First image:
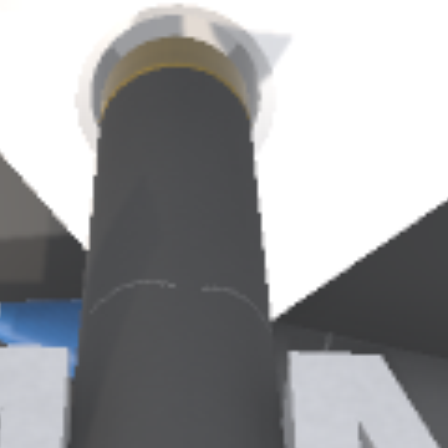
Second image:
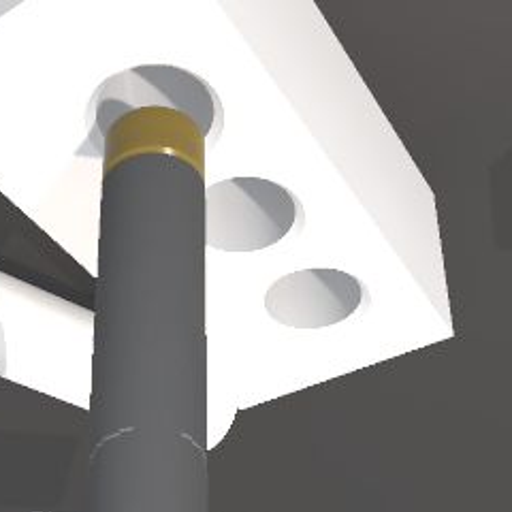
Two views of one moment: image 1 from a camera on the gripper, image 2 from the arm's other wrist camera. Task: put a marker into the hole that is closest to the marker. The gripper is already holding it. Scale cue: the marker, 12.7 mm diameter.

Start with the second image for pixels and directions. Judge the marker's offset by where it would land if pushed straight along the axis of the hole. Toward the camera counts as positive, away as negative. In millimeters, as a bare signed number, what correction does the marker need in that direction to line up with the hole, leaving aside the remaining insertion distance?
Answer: 1
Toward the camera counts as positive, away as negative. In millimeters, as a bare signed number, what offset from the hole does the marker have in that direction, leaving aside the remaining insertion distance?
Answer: -1
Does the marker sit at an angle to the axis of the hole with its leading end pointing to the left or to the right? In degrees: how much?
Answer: 0°
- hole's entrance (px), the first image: (175, 102)
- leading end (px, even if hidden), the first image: (174, 102)
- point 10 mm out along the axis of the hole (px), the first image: (176, 144)
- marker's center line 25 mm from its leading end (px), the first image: (175, 220)
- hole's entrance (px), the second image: (154, 122)
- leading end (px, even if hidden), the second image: (154, 141)
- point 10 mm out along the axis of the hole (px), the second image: (152, 179)
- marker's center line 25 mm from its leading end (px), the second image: (150, 296)
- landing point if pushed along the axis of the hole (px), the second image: (154, 127)
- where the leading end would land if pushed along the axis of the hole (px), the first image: (174, 93)
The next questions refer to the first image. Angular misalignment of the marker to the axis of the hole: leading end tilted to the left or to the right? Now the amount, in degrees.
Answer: 0°
